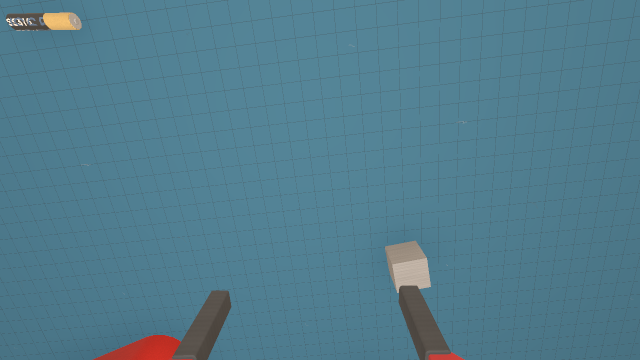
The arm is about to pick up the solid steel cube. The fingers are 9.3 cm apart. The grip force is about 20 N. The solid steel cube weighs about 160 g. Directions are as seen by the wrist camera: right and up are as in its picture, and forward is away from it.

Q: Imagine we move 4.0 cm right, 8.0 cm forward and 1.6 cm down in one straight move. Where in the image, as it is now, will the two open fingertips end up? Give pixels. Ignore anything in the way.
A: (308, 275) and (418, 272)

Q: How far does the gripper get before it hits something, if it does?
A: About 8.0 cm

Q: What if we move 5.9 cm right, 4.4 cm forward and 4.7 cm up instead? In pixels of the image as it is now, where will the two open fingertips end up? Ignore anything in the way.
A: (332, 207) and (462, 202)

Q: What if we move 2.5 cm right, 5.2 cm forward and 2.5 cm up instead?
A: (287, 235) and (412, 231)
